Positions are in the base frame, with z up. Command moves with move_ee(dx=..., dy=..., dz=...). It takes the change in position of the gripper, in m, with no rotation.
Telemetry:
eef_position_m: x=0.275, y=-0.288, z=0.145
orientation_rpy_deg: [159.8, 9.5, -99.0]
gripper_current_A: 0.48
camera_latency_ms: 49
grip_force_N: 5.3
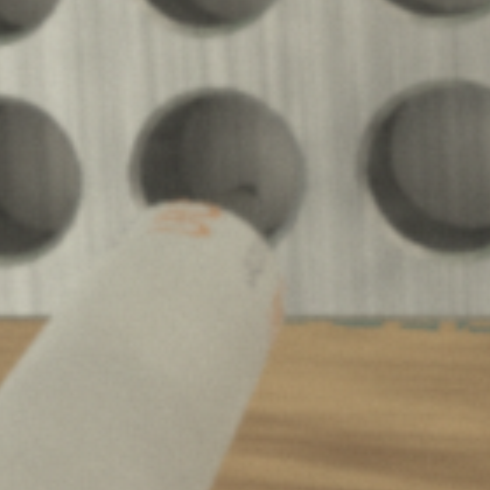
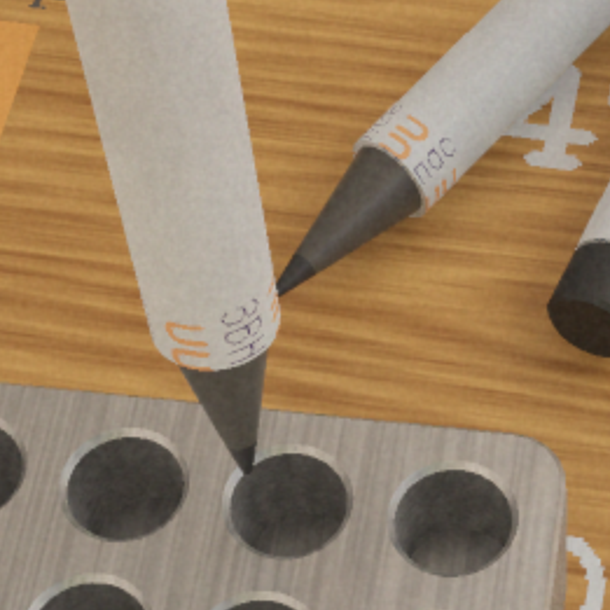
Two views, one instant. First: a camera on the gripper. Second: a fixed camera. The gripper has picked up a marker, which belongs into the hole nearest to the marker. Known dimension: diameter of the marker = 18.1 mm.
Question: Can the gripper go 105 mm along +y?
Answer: move_ee(dx=0.000, dy=0.105, dz=0.000)
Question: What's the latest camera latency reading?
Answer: 49 ms
